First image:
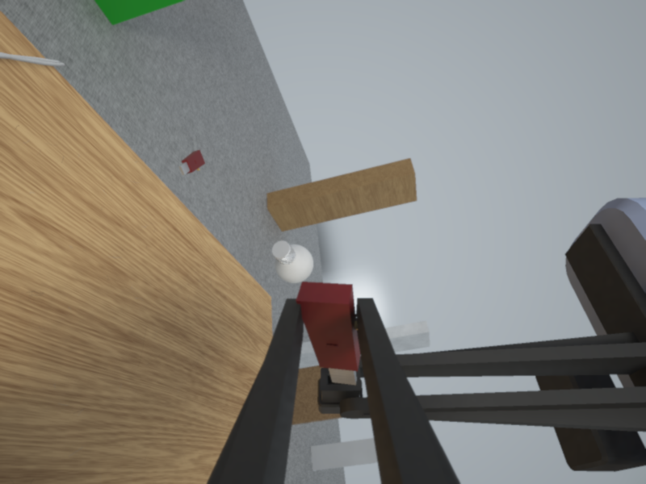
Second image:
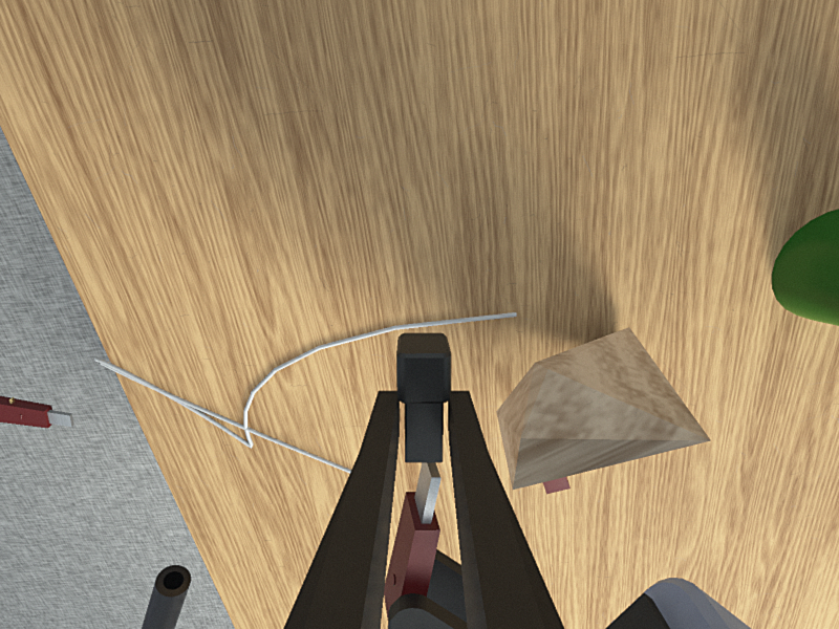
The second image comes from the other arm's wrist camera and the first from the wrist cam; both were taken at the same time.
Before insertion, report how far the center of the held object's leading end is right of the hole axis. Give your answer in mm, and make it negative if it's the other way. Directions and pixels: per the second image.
2.0
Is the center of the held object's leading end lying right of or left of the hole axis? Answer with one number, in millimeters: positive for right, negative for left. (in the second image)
2.0
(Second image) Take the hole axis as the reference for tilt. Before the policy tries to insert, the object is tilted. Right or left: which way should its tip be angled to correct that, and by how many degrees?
Left, 10 degrees
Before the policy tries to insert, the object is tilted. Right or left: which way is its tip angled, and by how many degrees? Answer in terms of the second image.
Right, 10 degrees
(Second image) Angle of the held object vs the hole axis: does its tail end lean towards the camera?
No
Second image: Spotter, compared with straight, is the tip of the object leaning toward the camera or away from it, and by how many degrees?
Toward the camera, 7°
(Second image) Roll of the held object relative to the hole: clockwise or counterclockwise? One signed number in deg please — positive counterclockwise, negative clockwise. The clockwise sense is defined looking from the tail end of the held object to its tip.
-11
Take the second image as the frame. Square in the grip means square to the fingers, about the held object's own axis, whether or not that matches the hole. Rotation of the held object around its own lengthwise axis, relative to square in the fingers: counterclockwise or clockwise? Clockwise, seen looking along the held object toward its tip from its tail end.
Clockwise
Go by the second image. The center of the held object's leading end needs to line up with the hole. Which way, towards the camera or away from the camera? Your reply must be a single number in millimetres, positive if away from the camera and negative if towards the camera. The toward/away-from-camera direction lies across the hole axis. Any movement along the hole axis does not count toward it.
1.2
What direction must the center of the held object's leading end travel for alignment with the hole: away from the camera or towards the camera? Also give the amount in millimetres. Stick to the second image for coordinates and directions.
Away, 1.2 mm
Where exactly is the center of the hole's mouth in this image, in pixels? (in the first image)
[340, 378]
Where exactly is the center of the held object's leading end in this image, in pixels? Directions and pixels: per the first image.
[344, 380]
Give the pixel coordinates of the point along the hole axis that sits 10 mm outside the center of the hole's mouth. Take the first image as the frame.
[341, 368]
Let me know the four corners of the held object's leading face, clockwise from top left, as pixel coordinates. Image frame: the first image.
[334, 376], [356, 379], [355, 385], [332, 382]
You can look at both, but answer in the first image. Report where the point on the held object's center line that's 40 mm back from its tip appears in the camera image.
[327, 306]
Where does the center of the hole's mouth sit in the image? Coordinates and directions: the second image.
[423, 446]
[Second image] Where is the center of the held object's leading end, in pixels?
[432, 465]
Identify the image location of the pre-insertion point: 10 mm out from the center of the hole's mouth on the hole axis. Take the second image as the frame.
[423, 487]
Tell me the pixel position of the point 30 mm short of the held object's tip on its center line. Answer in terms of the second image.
[410, 567]
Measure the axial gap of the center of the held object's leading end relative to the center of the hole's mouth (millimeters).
3.9 mm
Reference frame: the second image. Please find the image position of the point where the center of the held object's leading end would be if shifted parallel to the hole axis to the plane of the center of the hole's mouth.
[432, 449]
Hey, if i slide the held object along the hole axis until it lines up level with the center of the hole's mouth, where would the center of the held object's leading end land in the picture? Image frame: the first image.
[344, 384]
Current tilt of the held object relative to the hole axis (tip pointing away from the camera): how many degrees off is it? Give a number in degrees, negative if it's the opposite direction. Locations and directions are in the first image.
-9
